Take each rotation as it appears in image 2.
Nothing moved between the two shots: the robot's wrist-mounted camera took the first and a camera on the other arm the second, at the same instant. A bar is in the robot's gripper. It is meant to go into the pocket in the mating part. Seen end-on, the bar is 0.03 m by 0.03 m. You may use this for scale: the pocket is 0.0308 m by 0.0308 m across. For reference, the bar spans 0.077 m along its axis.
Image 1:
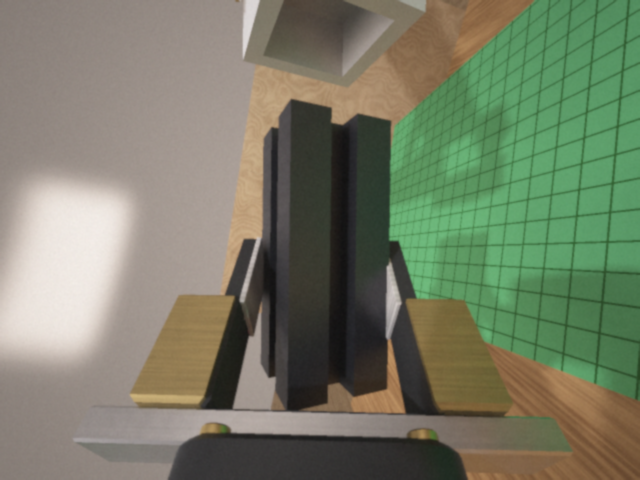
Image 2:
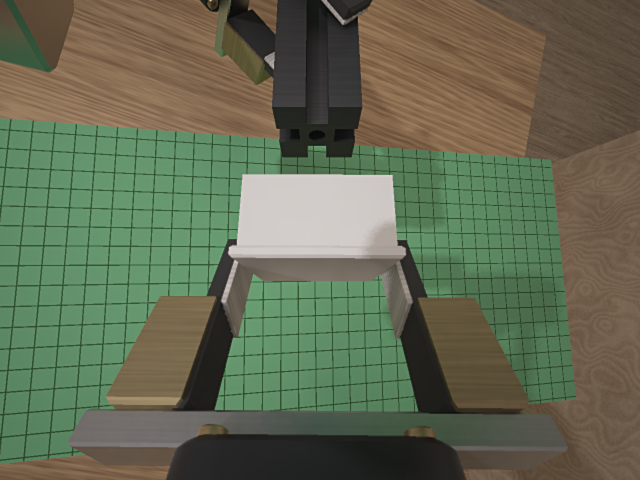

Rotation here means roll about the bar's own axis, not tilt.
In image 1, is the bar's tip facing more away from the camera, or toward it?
away

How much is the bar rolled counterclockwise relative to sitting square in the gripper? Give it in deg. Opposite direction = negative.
+24

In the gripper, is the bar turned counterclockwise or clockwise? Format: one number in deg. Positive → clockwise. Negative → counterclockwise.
-24
